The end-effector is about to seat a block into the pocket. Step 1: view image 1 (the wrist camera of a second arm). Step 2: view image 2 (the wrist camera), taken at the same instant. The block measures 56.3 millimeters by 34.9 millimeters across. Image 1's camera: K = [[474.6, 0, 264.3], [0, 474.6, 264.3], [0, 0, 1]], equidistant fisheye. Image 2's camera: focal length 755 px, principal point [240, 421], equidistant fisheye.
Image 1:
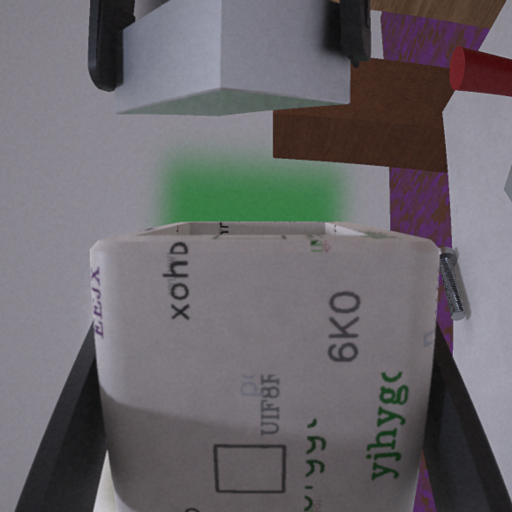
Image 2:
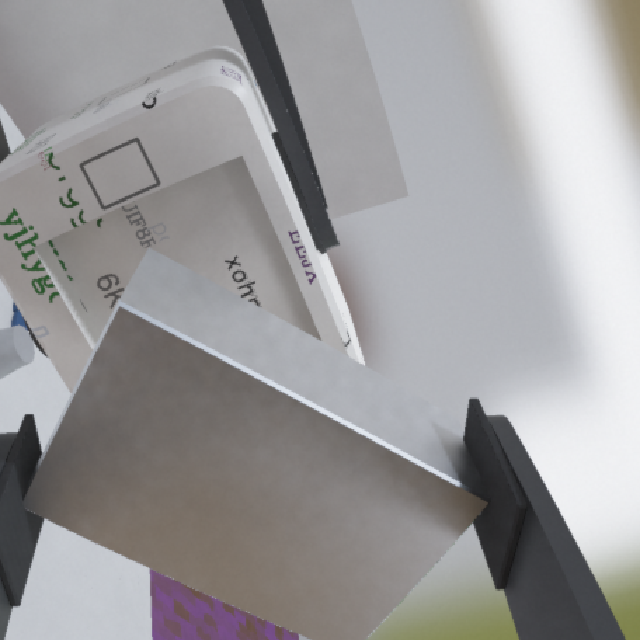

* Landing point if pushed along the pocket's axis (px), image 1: [218, 226]
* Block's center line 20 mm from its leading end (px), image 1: [219, 30]
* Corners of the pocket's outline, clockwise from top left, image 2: [33, 247], [242, 155], [358, 430], [178, 491]
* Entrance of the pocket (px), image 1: [255, 226]
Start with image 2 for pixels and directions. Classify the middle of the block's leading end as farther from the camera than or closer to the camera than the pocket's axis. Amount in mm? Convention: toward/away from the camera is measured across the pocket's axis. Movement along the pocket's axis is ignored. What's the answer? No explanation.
Closer, 2 mm
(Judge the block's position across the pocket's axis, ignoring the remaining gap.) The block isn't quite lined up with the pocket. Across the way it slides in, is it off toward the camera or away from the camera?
toward
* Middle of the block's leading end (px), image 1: [218, 106]
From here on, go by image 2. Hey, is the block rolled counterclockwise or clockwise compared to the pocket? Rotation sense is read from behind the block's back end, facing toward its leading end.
Counterclockwise
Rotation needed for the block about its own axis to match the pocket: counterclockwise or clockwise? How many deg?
Clockwise, 38 degrees
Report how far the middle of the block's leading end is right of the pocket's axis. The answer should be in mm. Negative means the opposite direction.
9
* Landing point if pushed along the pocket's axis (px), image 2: [252, 334]
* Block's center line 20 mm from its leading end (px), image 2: [252, 491]
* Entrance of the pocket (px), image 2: [205, 343]
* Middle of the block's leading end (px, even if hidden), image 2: [256, 421]
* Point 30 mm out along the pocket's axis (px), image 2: [199, 431]
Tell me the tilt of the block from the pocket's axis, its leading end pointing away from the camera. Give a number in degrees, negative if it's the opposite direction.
6
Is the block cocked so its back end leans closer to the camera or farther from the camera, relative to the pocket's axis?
Closer
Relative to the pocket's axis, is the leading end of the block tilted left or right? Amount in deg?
Right, 3 degrees
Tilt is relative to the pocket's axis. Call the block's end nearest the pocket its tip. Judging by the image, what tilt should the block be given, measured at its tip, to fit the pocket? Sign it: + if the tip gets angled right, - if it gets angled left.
-3°
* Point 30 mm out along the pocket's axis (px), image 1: [255, 106]
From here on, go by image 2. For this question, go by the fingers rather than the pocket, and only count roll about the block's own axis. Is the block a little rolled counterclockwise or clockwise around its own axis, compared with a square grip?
Clockwise
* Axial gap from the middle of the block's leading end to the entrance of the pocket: 30 mm
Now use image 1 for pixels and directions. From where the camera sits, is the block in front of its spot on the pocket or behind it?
behind
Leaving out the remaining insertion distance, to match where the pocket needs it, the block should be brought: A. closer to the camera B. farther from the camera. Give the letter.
A
